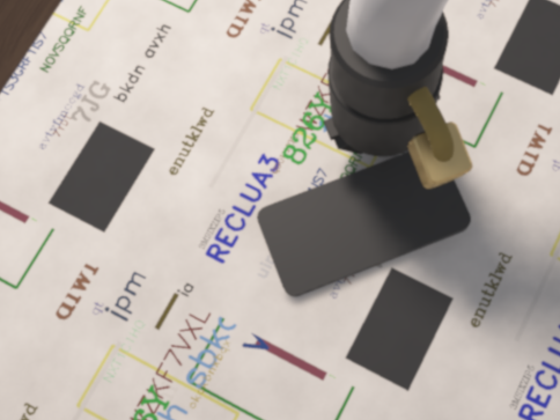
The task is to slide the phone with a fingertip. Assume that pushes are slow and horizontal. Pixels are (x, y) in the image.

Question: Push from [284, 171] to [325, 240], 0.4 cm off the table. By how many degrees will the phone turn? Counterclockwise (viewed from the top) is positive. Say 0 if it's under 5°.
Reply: 27
